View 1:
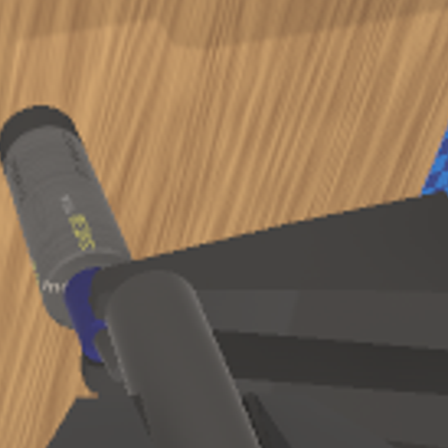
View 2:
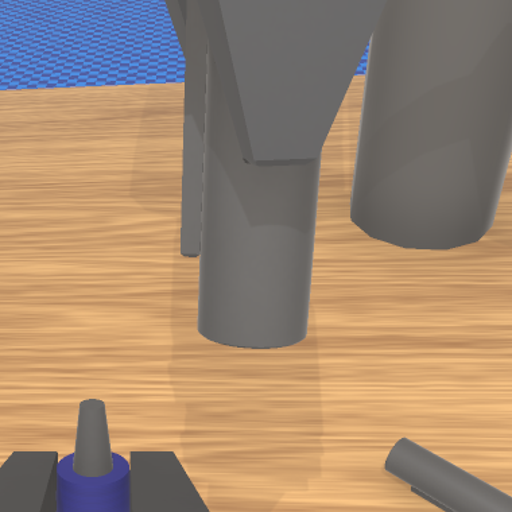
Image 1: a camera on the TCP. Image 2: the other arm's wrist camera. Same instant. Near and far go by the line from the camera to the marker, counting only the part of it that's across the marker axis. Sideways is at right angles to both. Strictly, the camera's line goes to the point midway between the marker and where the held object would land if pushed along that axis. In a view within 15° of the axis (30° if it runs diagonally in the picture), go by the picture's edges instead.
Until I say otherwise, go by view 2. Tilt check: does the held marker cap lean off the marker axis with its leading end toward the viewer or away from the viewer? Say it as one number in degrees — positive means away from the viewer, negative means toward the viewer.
-1
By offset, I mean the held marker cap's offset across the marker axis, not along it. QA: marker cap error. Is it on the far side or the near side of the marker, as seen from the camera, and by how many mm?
Far side, 2 mm
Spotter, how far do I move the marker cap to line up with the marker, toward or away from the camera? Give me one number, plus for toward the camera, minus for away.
+2 mm
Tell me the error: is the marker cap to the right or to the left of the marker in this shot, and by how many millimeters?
To the right, 21 millimeters
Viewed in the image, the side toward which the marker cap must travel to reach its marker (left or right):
Left
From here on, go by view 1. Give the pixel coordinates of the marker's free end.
(120, 373)
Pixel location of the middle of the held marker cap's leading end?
(150, 308)
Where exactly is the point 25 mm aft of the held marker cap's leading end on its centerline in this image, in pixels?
(192, 420)
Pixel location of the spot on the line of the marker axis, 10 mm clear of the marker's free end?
(134, 413)
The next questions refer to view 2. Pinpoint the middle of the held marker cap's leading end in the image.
(251, 332)
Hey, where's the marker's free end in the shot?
(92, 404)
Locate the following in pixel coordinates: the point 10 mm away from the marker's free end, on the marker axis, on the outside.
(91, 333)
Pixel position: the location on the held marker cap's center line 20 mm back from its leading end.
(260, 175)
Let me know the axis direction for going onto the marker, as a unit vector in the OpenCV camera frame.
[0.00, 0.94, 0.33]
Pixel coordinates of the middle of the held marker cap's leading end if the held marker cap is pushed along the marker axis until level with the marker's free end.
(247, 402)
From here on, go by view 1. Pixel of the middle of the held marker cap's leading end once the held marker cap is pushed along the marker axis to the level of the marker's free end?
(134, 270)
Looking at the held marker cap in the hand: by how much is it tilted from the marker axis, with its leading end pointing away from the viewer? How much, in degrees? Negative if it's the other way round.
+1
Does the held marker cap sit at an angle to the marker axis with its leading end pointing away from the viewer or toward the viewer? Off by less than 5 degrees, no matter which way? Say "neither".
neither
